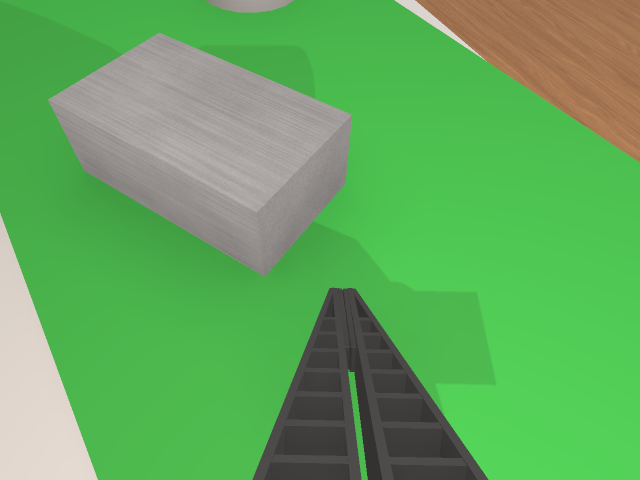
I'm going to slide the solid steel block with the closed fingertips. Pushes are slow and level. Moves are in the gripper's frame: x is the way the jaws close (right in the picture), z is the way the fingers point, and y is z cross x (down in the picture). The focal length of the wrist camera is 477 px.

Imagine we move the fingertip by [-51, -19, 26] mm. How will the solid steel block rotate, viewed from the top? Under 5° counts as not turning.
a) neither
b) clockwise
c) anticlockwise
b
